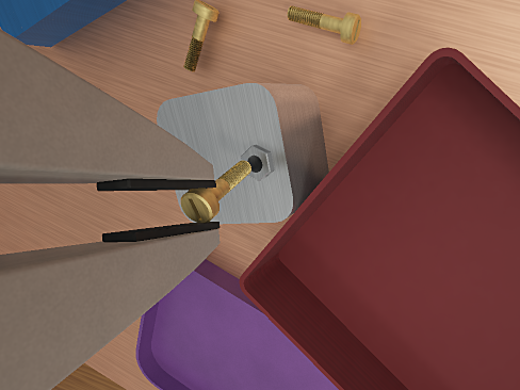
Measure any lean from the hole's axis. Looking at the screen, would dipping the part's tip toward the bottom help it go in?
Yes

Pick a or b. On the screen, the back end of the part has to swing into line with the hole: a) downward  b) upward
b
